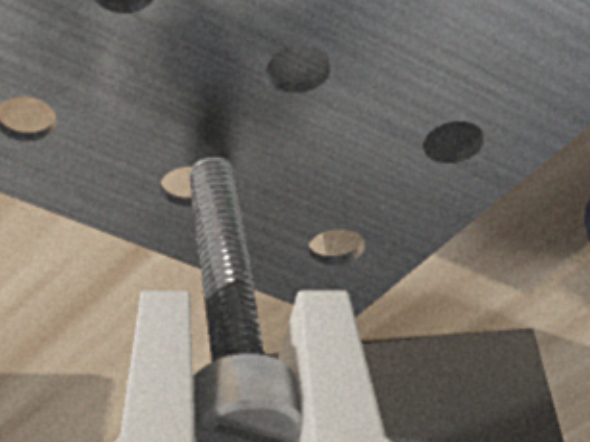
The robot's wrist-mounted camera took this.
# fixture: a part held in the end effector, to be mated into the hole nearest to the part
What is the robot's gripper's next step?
Swing the part's rear end 3° left, pivoting on its tip. Move the part 3 mm left and 3 mm farther from the camera. Then push it straight in.
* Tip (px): (212, 172)
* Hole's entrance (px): (189, 187)
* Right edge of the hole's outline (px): (219, 185)
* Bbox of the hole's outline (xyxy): [160, 167, 218, 206]
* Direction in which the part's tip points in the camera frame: [-0.05, -0.63, 0.77]
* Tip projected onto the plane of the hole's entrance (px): (212, 170)
